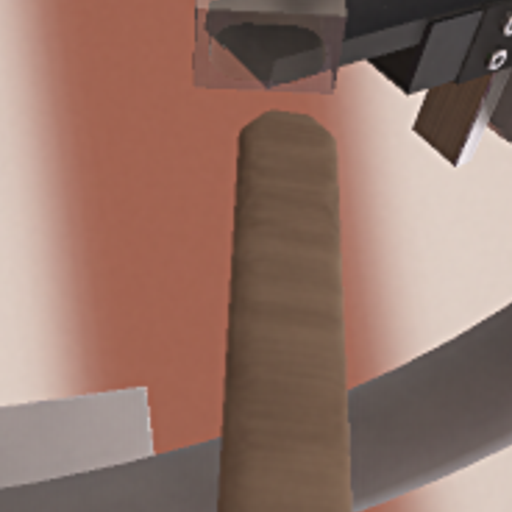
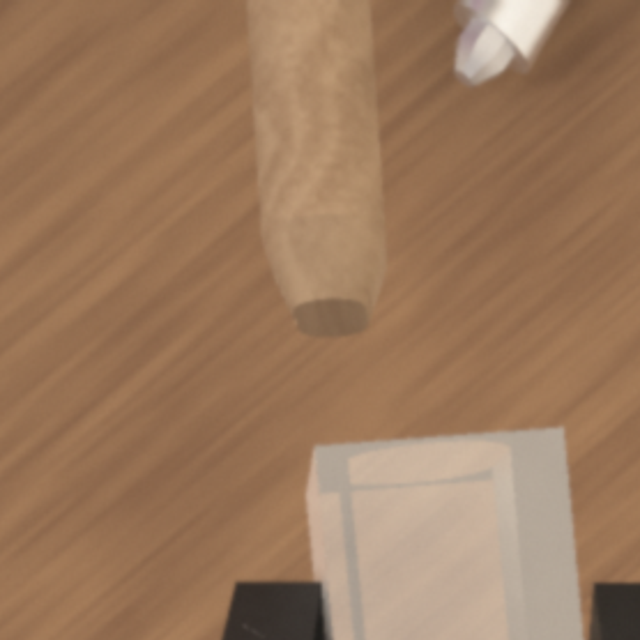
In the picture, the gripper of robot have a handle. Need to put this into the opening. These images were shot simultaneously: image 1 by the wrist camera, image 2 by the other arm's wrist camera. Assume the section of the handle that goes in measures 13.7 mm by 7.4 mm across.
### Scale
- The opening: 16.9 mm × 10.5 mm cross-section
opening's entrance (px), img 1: (267, 53)
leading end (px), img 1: (287, 123)
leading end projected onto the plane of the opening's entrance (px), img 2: (345, 463)
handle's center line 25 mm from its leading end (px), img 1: (286, 259)
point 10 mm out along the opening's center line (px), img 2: (406, 310)
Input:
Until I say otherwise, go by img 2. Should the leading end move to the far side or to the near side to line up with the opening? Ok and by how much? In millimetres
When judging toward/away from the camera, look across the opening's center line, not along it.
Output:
4 mm to the far side
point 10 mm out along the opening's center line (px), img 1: (268, 100)
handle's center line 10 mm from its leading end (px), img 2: (320, 158)
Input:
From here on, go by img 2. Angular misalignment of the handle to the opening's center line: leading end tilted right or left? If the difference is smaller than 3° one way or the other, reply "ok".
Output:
ok
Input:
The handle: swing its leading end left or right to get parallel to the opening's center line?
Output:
right
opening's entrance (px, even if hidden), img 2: (420, 464)
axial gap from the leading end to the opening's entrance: 9 mm
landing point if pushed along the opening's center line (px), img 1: (286, 81)
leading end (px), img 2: (331, 318)
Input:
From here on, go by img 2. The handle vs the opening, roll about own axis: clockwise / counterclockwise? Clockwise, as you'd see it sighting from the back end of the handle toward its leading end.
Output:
clockwise
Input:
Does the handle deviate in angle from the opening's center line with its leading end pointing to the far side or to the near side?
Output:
near side
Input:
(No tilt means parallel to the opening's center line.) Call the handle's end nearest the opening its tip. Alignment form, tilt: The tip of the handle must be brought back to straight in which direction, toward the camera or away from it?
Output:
The tip must be brought back 2° away from the camera.
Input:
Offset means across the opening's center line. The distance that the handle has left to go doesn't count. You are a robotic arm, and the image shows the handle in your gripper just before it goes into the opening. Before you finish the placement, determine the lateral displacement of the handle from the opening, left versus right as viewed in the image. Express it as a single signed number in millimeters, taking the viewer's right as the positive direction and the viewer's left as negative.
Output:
-5 mm
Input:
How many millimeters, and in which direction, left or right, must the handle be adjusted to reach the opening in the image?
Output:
5 mm, right
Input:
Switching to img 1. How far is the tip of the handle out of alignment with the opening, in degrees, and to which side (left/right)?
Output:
2 degrees, right
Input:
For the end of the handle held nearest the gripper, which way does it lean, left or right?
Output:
left
